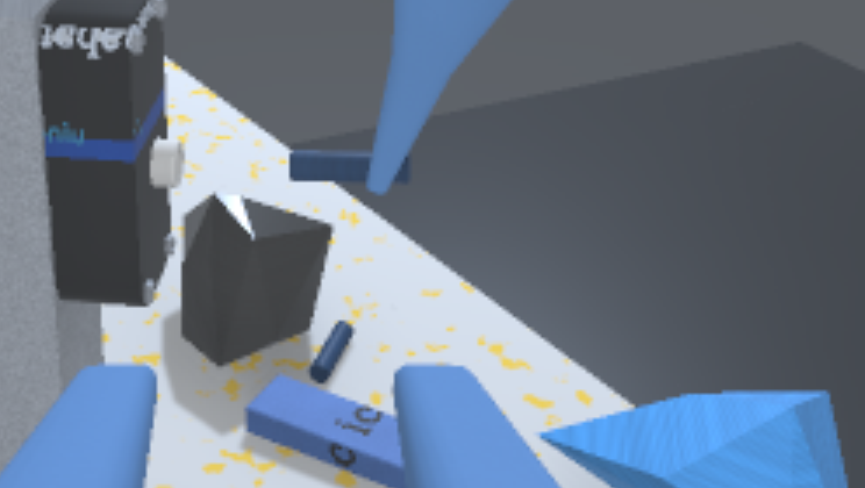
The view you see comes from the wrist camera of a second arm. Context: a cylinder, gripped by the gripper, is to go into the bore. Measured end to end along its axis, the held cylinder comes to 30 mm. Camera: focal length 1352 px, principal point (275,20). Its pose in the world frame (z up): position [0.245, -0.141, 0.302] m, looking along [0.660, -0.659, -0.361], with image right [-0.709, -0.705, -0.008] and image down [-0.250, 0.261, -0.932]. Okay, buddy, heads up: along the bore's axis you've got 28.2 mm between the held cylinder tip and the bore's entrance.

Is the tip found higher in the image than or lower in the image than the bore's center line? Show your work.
Tip at (290,165), bore at (179,163)
Gap along the axis ≈ 28.2 mm
Pushed straight in, it lands at (182,158)
Its miss has a component of 5.2 px toward the top of the picture
Scale that way ≈ 3.92 px/mm
Offset = 5.2 / 3.92 = 1.3 mm
Final answer: Higher
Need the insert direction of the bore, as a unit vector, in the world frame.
[0.81, 0.59, 0.00]
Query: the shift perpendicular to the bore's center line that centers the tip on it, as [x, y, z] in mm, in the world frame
[-1.9, 2.6, 0.2]
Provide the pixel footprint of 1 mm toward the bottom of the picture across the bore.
3.9
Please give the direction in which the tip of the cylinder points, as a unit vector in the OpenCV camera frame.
[-0.99, -0.01, 0.16]
